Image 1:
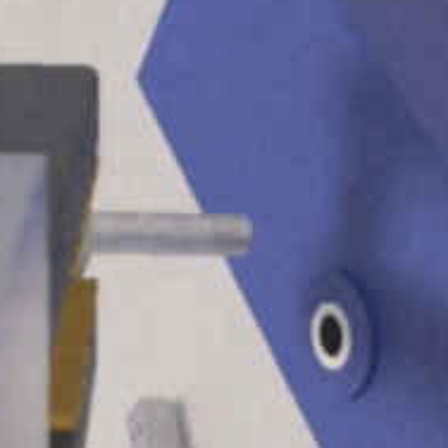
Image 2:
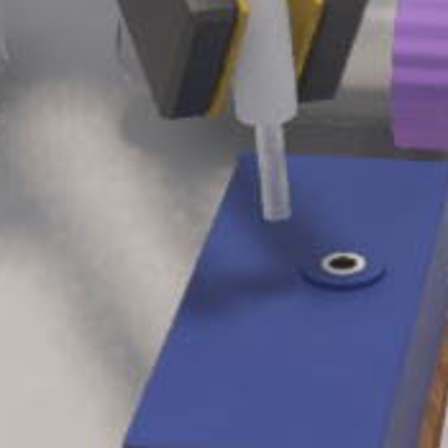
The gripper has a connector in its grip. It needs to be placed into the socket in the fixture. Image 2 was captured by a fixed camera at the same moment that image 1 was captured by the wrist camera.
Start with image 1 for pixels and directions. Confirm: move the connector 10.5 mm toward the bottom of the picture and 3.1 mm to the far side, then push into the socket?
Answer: No. Tilt the connector's tail end 4° toward the bottom of the picture, pivoting on its tip. Then make that move, and push it straight in.
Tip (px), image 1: (245, 235)
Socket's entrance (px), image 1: (331, 335)
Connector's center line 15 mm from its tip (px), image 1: (103, 232)
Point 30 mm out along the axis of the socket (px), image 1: (53, 364)
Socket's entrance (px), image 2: (343, 263)
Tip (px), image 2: (277, 217)
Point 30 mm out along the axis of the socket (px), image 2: (340, 86)
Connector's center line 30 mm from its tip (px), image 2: (259, 38)
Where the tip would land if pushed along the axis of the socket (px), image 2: (279, 279)
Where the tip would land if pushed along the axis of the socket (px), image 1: (339, 229)
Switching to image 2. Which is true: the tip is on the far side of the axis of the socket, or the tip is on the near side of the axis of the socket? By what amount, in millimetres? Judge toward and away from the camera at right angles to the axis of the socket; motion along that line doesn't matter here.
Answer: Near side, 4.8 mm
